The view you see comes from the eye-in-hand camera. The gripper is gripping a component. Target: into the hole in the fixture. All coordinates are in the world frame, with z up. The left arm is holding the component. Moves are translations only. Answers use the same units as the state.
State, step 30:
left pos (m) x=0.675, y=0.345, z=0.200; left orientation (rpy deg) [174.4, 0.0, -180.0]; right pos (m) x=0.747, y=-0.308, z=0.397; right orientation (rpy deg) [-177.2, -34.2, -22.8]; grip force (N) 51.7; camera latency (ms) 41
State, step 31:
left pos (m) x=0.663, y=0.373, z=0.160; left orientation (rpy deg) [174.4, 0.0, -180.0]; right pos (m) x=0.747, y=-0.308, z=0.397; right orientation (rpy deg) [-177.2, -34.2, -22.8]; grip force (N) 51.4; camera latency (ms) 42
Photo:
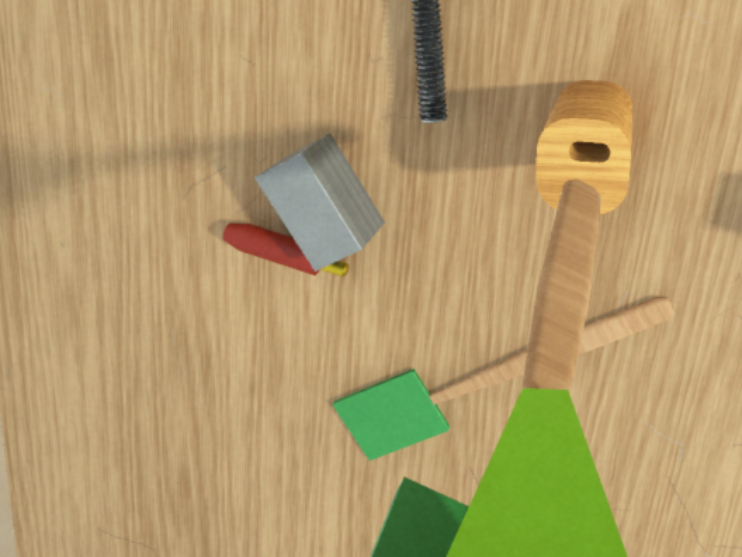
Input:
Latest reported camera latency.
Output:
42 ms
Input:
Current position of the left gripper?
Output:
x=0.663, y=0.373, z=0.160
